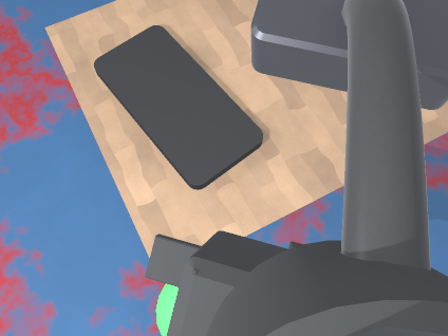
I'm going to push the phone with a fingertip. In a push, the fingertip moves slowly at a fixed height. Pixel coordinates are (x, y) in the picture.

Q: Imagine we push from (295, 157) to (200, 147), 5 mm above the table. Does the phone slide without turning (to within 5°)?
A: No
